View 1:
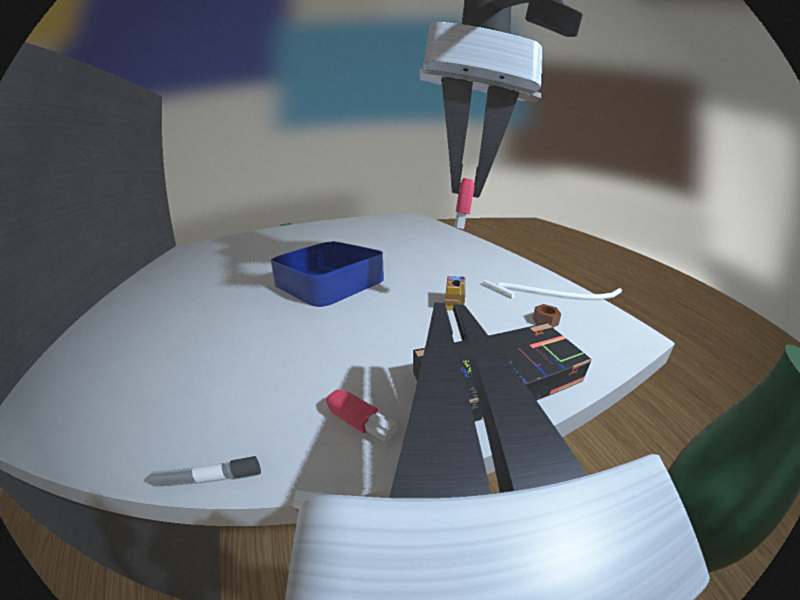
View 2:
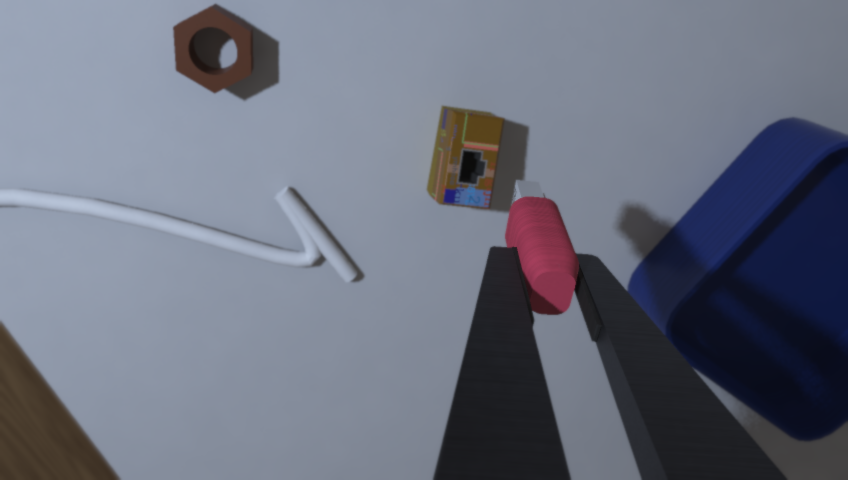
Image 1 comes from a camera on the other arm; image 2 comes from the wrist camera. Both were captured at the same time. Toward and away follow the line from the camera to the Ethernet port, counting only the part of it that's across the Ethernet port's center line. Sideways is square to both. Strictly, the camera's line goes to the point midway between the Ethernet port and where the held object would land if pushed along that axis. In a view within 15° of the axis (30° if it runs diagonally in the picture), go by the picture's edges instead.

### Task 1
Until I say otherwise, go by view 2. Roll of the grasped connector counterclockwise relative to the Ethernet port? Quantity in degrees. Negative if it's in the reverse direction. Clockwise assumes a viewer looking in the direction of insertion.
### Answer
+4
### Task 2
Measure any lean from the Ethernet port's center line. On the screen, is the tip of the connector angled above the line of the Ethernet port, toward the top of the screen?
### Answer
Yes
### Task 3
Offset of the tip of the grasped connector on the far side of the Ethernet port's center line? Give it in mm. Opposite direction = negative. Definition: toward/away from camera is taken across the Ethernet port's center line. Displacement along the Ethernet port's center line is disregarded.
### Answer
-0.2
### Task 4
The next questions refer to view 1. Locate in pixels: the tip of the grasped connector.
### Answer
[459, 228]
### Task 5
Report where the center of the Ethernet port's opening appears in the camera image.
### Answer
[456, 283]
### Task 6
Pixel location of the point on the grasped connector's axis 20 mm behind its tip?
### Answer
[463, 207]
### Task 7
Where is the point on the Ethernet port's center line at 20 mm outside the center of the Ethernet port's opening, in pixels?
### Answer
[457, 266]
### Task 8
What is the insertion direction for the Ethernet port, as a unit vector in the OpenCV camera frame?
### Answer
[0.06, 0.82, 0.57]
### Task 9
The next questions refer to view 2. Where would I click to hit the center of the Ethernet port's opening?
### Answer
[469, 167]
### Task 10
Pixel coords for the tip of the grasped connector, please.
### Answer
[523, 198]
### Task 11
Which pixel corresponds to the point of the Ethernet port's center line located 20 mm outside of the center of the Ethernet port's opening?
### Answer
[484, 175]
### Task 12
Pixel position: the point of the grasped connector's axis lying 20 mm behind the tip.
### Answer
[533, 232]
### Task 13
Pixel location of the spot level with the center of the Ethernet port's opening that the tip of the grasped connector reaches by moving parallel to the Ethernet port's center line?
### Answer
[469, 167]
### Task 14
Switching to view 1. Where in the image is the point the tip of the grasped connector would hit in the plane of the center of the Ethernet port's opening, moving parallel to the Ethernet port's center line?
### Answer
[457, 283]
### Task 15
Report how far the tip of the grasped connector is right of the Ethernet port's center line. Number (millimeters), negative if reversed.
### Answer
+0.3
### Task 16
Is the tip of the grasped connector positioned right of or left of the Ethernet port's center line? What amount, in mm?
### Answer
Right, 0.3 mm
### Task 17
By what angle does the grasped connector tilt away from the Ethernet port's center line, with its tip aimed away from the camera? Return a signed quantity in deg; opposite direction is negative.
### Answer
-18
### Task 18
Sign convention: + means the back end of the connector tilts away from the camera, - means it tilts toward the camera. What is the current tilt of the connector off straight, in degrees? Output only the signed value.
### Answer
+18
